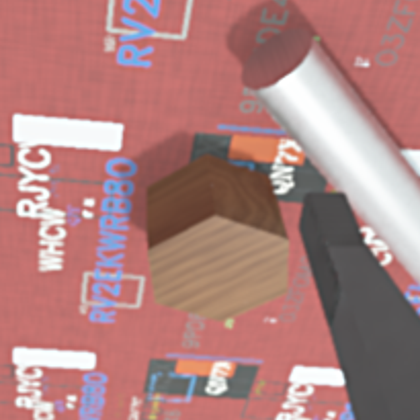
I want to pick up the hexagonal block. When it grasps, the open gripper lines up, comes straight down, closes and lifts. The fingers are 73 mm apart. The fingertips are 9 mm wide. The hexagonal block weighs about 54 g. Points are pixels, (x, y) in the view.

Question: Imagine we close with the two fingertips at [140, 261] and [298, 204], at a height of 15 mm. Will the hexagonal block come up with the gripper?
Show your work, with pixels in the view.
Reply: Way in: clear.
The fingers overlap it by 21 mm from their tips.
Width at the pads: 60 mm
Once gripped, the pads press on it about 10° from head-on.
Weight: about 54 g
Center of mass: [214, 238], 1 mm horizontally from the middle of where it's gripped
The pads can hold that.
Answer: Yes
